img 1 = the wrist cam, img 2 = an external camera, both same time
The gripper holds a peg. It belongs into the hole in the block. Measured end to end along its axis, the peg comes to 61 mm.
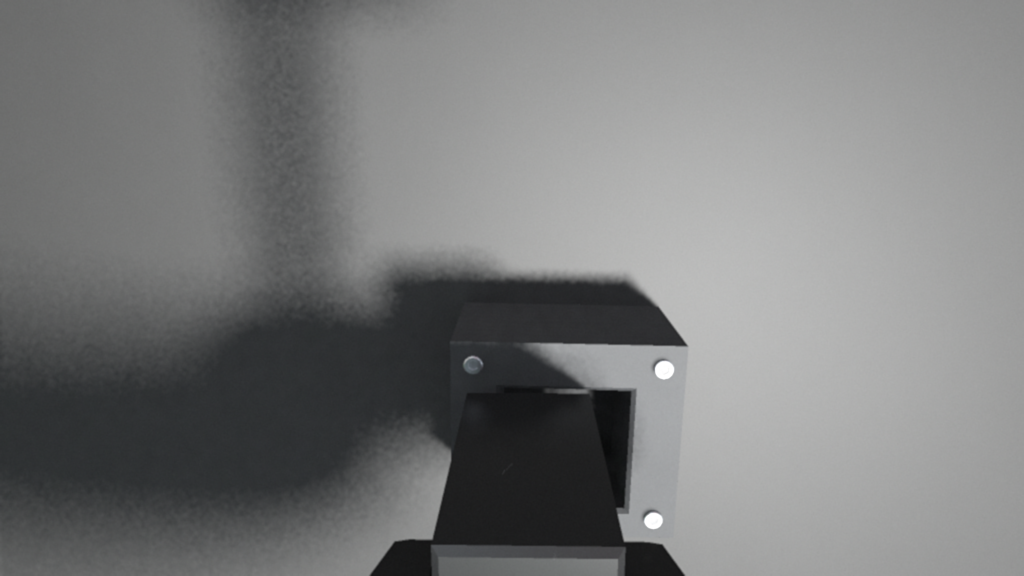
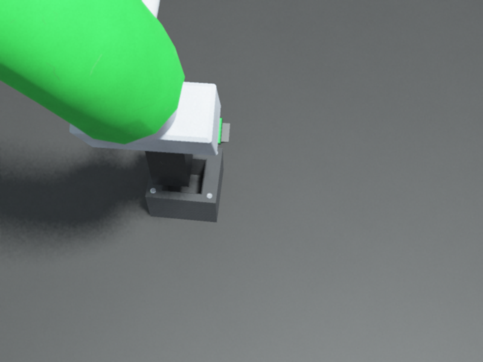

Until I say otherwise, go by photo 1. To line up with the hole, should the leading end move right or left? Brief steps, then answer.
Leading end at (528, 446), hole at (563, 451)
Gap along the axis ≈ 1.6 mm
Pushed straight in, it lands at (528, 443)
Its miss has a component of 35.5 px left
Scale that way ≈ 4.11 px/mm
Offset = 35.5 / 4.11 = 8.6 mm
So: right

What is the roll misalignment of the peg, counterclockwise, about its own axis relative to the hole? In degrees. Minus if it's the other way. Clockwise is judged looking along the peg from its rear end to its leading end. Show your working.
Across its leading end, its midline runs from (473, 446) to (582, 447)
Matched to the hole, that would run from (473, 445) to (582, 448)
So it's rolled about 1° counterclockwise
So: 1

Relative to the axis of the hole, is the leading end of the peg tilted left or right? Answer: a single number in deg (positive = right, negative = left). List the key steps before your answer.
Leading end at (528, 446)
30 mm back along its center line: (527, 517)
If it were straight, that would be at (527, 517)
The difference has a component of 0.0 px right
At about 5.08 px/mm, that's 0.0 / 5.08 = 0.0 mm
Its rear end leans asin(0.0 / 30) = 0° that way
So: 0

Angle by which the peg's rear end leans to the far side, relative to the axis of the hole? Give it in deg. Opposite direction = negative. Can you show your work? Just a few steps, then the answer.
If it were straight, the peg would be seen about 27° from end-on
It's seen about 27° from end-on
Its rear end leans 27 - 27 = 0°
So: 0

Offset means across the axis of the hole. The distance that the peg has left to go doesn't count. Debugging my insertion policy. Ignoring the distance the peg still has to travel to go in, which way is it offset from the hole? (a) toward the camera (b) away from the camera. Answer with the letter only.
a

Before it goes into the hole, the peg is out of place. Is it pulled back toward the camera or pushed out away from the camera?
Pulled back
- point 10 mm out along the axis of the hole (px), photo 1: (566, 471)
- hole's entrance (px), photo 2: (184, 174)
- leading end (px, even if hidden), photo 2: (173, 170)
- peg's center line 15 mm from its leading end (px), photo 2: (171, 161)
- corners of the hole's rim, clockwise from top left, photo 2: (167, 155), (205, 159), (201, 193), (161, 189)
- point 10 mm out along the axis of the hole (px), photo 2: (183, 168)
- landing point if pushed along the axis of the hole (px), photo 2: (173, 171)
